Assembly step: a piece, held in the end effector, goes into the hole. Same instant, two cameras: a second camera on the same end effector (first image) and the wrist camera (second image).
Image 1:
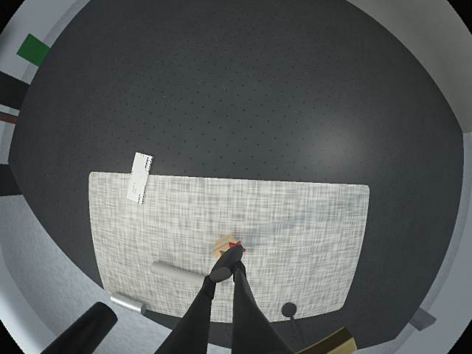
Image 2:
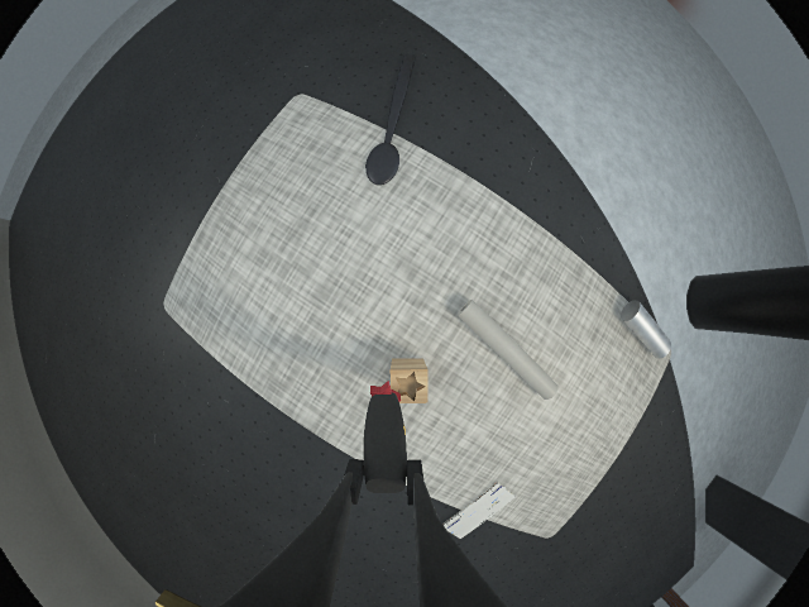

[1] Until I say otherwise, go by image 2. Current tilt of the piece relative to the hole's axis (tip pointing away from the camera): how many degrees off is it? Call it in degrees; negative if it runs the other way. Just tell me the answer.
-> -12.3
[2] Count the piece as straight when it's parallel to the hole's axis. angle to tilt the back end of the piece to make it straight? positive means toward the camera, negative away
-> +12.3°
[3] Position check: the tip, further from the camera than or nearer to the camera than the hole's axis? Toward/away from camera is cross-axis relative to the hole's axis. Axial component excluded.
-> further
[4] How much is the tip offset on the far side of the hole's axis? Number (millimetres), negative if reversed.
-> 4.7
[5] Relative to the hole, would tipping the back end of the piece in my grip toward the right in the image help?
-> No
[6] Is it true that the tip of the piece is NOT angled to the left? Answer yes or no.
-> no
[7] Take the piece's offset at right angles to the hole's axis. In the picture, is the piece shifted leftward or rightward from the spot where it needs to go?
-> It's shifted leftward.
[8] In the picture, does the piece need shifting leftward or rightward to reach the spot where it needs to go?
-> It needs shifting rightward.
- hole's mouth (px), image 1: [226, 255]
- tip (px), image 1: [236, 248]
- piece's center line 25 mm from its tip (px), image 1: [233, 253]
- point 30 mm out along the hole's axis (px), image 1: [225, 268]
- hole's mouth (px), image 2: [409, 386]
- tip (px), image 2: [384, 393]
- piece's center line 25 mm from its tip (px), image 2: [384, 414]
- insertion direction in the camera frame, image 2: [-0.01, 0.00, 1.00]
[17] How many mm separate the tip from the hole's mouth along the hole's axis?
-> Hard to tell at this size: probably 0 to 11 mm. A closer look would settle it.
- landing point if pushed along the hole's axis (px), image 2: [384, 392]
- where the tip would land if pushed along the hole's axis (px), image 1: [236, 247]
